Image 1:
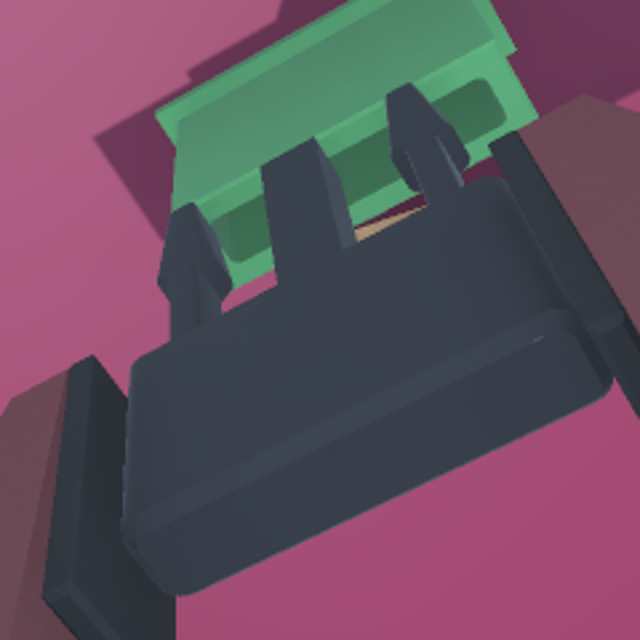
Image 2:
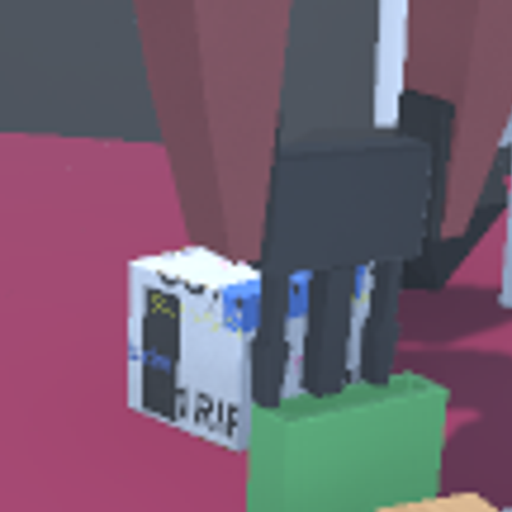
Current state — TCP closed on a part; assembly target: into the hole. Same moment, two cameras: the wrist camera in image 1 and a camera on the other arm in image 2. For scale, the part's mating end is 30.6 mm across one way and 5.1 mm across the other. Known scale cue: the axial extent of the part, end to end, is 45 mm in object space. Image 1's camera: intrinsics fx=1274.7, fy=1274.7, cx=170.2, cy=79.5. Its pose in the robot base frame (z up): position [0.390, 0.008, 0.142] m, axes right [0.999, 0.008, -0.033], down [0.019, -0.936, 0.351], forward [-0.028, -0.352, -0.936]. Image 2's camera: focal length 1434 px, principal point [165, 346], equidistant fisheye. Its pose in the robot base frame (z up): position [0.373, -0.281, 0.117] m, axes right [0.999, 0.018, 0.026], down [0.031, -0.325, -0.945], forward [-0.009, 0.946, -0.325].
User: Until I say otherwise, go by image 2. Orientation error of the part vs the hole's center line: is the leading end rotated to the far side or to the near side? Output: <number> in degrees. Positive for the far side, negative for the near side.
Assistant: 1
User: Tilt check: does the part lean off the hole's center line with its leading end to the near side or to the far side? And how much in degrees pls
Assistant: 1° to the far side
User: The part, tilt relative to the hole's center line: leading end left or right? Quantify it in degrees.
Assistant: 2° left
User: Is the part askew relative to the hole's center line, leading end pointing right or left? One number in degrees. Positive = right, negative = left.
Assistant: -2
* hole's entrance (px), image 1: [355, 173]
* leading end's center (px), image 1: [299, 168]
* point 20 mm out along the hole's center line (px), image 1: [379, 273]
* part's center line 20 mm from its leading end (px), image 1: [321, 274]
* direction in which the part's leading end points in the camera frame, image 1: [0.00, -0.38, 0.93]
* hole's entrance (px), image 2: [352, 395]
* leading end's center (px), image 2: [321, 391]
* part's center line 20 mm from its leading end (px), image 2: [332, 284]
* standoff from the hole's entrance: 0 mm
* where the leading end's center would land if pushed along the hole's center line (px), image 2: [321, 393]
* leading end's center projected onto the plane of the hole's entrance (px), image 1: [298, 167]
